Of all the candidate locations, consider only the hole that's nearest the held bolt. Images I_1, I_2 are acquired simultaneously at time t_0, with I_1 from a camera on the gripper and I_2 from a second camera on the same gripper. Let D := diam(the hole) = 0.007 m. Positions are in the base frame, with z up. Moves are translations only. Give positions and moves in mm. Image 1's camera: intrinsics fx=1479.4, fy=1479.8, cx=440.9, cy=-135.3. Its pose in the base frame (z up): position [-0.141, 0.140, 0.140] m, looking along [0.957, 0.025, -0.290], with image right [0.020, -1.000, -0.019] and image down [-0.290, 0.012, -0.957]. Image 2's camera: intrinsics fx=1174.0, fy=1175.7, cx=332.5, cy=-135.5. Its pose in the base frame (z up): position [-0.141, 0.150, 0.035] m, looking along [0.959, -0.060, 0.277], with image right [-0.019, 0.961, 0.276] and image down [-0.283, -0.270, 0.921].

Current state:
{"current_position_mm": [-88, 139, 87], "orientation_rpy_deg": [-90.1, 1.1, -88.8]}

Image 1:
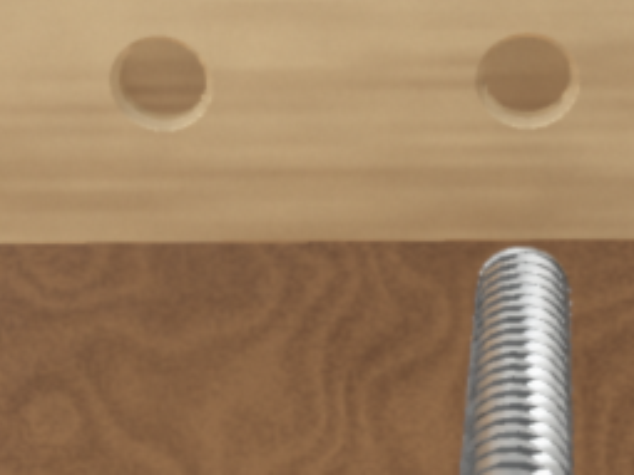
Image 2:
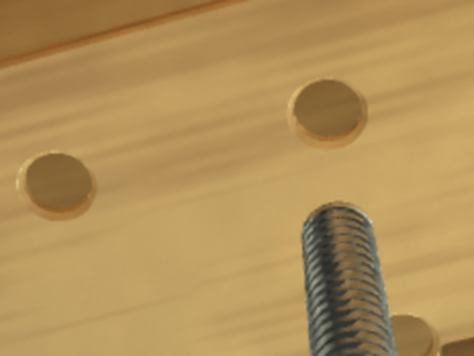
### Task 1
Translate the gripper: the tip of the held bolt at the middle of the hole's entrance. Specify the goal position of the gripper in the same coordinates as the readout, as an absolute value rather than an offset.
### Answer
[-63, 138, 90]
